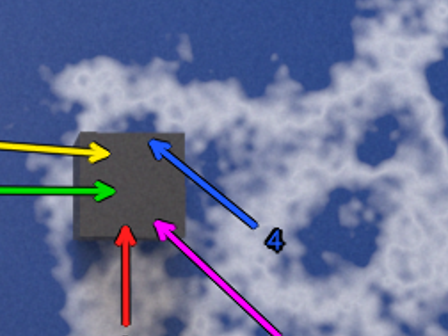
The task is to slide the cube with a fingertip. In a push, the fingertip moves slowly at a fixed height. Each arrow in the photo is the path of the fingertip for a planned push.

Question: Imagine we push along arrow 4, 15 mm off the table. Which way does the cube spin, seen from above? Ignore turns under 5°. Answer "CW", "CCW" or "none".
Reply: CCW
